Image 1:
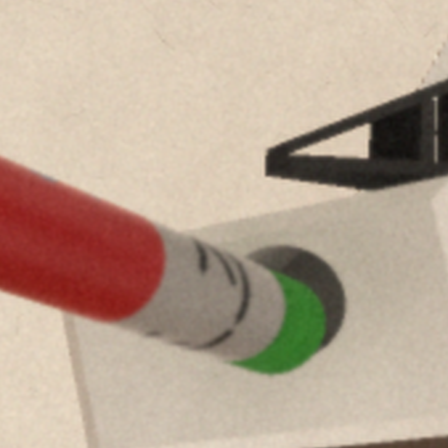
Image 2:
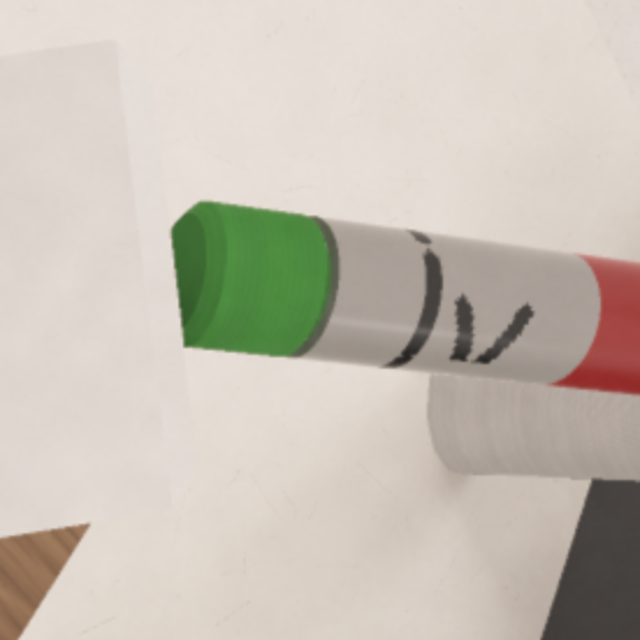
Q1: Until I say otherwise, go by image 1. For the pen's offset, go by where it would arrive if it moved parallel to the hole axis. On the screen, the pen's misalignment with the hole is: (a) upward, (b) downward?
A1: (b) downward

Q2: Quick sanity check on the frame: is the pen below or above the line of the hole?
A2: Below

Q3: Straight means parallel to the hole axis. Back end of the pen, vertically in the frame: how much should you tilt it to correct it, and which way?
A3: 13°, down

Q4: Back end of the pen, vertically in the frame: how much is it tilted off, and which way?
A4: 13°, up

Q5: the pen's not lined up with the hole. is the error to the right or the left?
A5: to the right

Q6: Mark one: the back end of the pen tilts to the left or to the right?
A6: left

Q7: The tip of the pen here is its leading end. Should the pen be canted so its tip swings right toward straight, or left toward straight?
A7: Left
